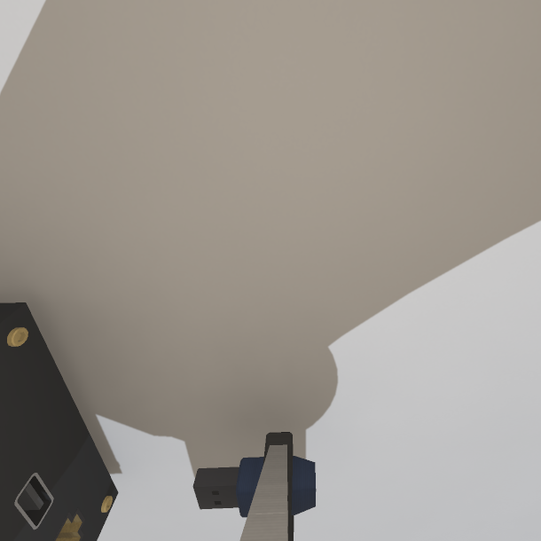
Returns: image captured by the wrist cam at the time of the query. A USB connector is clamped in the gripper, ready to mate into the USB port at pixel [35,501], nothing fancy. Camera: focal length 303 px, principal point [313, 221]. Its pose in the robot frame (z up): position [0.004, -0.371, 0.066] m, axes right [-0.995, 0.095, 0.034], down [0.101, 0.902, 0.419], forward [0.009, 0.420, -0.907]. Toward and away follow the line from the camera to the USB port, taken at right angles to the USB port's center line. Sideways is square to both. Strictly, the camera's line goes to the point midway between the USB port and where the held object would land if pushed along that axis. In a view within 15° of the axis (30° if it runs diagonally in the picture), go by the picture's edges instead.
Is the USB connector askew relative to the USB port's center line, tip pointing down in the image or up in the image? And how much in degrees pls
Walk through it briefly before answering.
Tip at [198, 489]
30 mm back along its center line: [303, 484]
If it were straight, that would be at [303, 485]
The difference has a component of 0.6 px up in the image
At about 4.6 px/mm, that's 0.6 / 4.6 = 0.1 mm
Its back end leans asin(0.1 / 30) = 0° that way
Answer: 0°

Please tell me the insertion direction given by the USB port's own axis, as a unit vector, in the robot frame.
[0.99, -0.11, 0.00]

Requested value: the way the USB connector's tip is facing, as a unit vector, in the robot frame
[1.00, -0.10, 0.00]

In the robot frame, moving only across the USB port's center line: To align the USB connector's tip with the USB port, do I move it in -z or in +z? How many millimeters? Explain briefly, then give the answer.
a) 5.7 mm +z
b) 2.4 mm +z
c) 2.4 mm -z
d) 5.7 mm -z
Move down in the image ≈ 1.2 mm, along [0.04, 0.40, 0.91]
Move away from the camera ≈ -11.4 mm, along [0.10, 0.91, -0.40]
z: 1.2 × 0.91 + -11.4 × -0.4 = 5.7 mm
Answer: a

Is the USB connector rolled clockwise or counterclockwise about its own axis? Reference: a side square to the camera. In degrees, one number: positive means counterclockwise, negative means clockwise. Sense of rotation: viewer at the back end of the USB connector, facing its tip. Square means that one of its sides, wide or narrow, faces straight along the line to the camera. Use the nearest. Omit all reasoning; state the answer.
-24

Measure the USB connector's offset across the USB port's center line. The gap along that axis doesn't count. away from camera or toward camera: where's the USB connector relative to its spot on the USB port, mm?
away from camera, 11.4 mm

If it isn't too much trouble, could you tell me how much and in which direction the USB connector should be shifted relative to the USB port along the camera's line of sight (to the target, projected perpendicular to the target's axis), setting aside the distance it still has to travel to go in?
11.4 mm toward the camera

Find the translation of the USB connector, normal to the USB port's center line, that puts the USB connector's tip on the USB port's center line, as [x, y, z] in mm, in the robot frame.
[-1.1, -9.9, 5.8]

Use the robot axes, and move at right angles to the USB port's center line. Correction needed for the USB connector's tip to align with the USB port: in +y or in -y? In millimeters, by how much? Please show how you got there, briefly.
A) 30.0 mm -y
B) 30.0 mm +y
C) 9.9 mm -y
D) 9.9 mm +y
Move down in the image ≈ 1.2 mm, along [0.04, 0.40, 0.91]
Move away from the camera ≈ -11.4 mm, along [0.10, 0.91, -0.40]
y: 1.2 × 0.4 + -11.4 × 0.91 = -9.9 mm
Answer: C
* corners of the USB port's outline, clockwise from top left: [34, 474], [52, 501], [36, 527], [16, 500]
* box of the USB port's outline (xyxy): [16, 474, 52, 527]
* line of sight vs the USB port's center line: 57°
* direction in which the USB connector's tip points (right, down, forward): [-1.00, 0.01, -0.03]
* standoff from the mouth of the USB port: 37.0 mm
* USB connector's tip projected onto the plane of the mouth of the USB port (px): [65, 493]
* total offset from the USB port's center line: 11.5 mm
